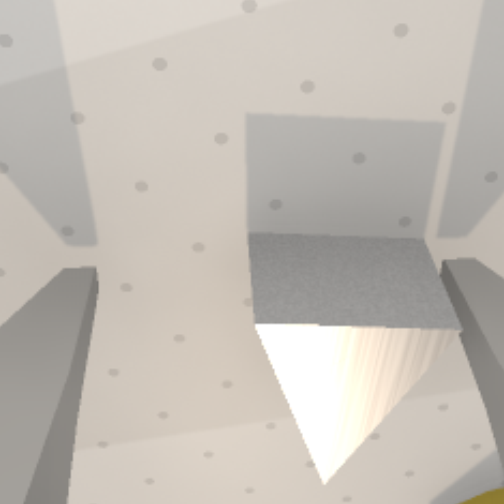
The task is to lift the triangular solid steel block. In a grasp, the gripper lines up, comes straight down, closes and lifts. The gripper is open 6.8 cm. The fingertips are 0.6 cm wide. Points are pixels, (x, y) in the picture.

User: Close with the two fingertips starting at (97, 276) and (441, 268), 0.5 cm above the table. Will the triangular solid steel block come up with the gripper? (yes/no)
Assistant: yes
